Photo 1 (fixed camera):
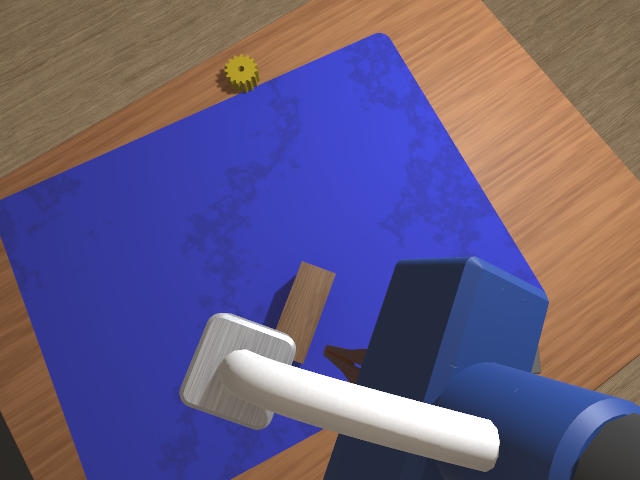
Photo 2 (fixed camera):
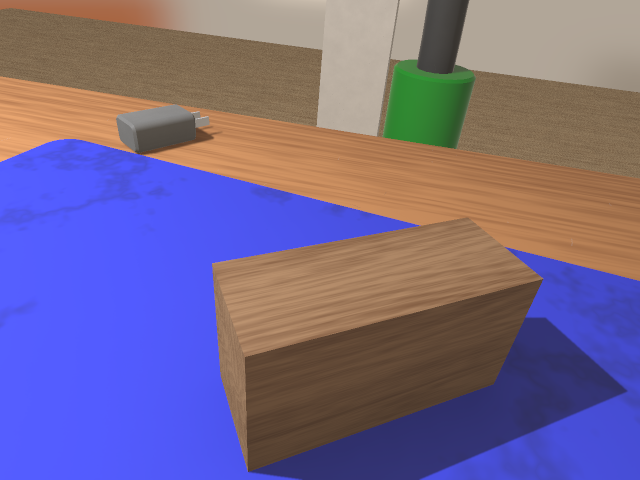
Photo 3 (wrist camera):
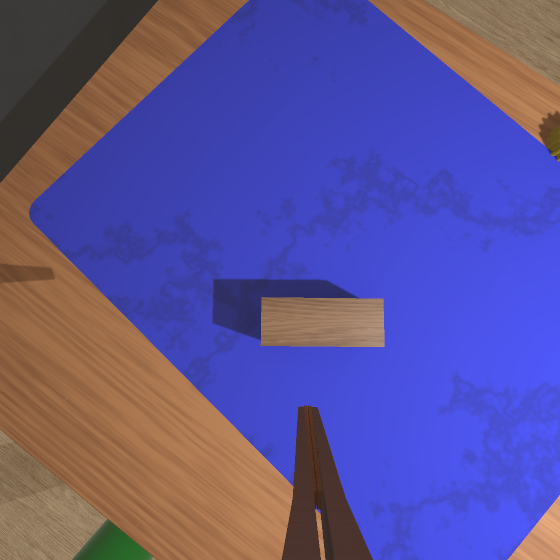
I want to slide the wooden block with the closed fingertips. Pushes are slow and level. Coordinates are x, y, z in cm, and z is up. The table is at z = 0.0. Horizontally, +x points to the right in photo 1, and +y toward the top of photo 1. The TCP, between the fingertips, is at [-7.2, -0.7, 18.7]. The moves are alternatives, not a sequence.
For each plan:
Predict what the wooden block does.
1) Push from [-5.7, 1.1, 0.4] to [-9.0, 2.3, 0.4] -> It slides along with almost no turn.
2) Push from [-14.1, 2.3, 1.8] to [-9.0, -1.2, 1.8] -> It slides, and turns counterclockwise by about 50° (seen from above).
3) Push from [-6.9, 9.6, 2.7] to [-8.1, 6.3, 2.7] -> It slides along with almost no turn.
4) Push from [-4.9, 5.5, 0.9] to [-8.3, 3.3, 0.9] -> It slides, and turns counterclockwise by about 10° (seen from above).
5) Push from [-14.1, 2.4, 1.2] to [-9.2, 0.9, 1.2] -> It slides, and turns counterclockwise by about 45° (seen from above).
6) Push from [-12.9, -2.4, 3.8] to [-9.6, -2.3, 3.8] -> It slides, and turns counterclockwise by about 15° (seen from above).
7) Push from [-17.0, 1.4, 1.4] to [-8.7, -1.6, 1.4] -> It slides, and turns counterclockwise by about 50° (seen from above).
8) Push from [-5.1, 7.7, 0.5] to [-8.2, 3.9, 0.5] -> It slides along with almost no turn.
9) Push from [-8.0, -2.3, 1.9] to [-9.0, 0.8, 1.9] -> It slides, and turns clockwise by about 10° (seen from above).
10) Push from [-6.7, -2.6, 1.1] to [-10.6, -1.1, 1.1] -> It slides, and turns clockwise by about 15° (seen from above).
